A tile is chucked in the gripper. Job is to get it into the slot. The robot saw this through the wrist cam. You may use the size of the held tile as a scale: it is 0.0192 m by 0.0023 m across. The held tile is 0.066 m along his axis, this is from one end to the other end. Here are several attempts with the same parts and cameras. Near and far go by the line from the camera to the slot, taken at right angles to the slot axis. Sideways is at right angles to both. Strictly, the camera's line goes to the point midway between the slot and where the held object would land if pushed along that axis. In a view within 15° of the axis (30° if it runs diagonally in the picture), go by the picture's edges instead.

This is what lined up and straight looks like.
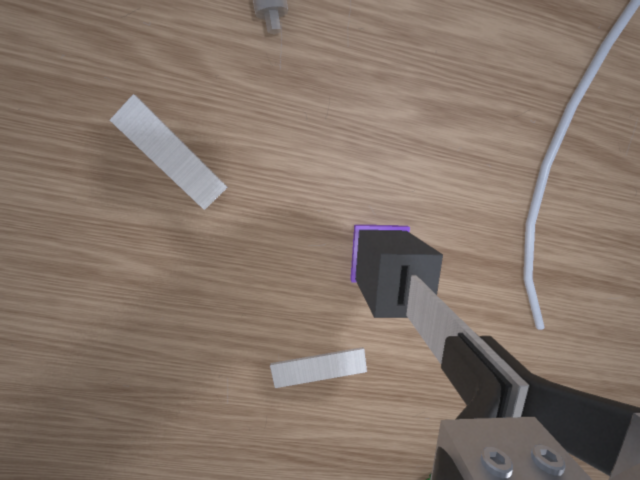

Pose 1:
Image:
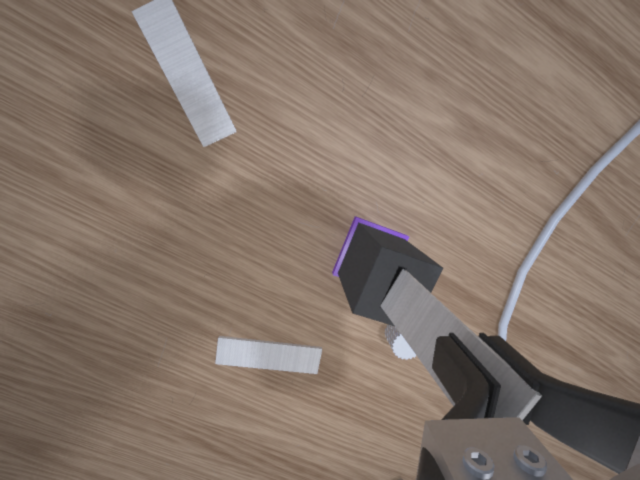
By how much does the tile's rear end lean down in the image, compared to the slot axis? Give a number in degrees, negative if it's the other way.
+5
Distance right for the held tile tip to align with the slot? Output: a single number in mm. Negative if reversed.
0.0
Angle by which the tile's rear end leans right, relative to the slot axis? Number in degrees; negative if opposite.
+8
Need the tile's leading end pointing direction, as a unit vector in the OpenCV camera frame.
[-0.21, -0.34, 0.92]
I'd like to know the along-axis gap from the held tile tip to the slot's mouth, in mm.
0.5 mm

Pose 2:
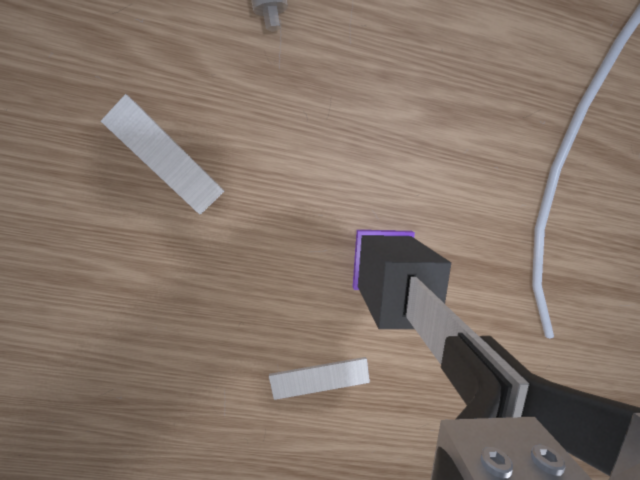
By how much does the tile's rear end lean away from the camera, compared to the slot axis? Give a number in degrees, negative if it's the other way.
0
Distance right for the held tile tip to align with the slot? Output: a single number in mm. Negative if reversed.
-0.2
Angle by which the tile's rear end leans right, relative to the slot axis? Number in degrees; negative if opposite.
0
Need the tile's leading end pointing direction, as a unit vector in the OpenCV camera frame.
[-0.08, -0.25, 0.97]
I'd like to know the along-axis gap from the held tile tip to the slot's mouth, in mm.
2.2 mm

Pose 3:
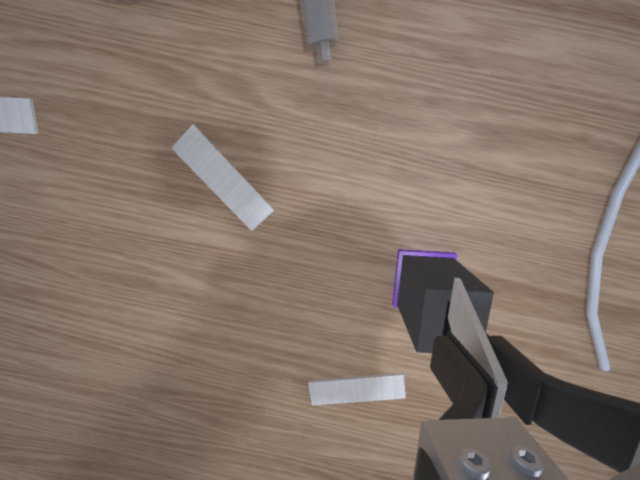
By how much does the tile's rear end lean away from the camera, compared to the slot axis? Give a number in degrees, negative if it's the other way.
-8
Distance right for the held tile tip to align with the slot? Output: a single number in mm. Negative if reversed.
-8.2
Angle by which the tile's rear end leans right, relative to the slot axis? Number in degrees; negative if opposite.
-9
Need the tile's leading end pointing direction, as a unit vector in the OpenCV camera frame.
[0.27, -0.24, 0.93]
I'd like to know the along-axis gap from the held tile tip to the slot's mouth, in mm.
2.3 mm

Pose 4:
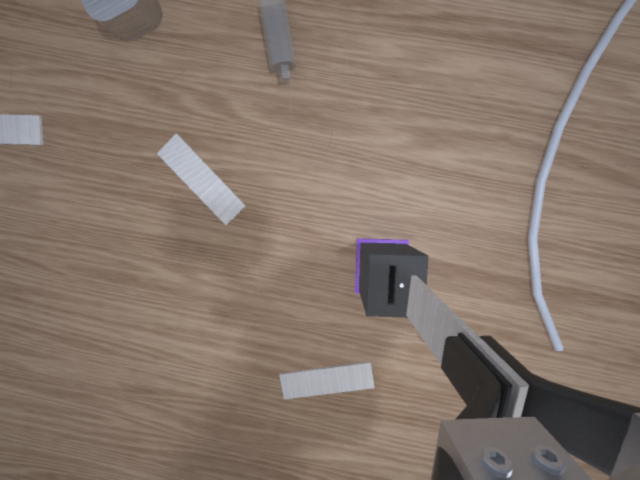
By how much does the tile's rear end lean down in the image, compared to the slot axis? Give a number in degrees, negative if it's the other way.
+9
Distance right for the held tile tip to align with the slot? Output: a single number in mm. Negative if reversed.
-4.3
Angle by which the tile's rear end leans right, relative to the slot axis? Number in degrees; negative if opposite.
+7
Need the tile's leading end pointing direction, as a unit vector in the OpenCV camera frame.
[-0.08, -0.26, 0.96]
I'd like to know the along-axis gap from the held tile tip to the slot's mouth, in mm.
21.7 mm
